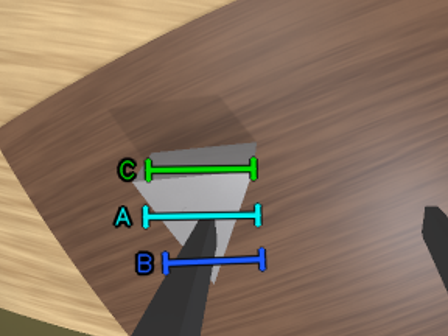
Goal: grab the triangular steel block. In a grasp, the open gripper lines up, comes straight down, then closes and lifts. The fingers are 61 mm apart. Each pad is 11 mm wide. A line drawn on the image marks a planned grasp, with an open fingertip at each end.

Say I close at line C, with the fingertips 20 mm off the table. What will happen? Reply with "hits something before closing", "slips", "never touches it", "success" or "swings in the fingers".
hits something before closing
